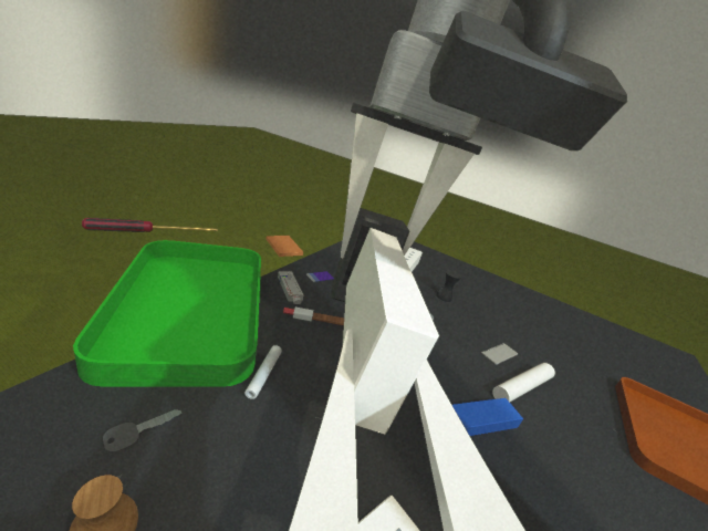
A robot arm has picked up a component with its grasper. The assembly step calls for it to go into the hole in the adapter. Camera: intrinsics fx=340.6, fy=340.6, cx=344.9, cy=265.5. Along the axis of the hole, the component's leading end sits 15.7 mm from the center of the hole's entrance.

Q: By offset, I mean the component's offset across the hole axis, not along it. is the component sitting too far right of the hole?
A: yes
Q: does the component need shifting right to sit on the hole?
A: no
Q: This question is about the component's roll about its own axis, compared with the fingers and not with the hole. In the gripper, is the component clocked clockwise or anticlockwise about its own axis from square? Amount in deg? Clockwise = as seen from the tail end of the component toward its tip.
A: clockwise, 22°
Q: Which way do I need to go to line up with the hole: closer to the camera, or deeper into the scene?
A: Deeper into the scene.
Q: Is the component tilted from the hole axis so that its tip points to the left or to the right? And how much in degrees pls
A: right, 1°
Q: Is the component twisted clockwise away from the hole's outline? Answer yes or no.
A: Yes
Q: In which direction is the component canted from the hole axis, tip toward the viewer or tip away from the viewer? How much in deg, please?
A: away, 1°
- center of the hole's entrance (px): (365, 259)
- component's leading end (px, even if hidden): (370, 261)
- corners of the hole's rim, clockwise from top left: (361, 225), (390, 233), (368, 292), (341, 284)
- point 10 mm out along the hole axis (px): (366, 264)
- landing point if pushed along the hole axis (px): (369, 255)
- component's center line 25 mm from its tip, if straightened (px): (373, 274)
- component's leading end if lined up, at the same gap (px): (366, 266)
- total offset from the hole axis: 5 mm
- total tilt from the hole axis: 1°
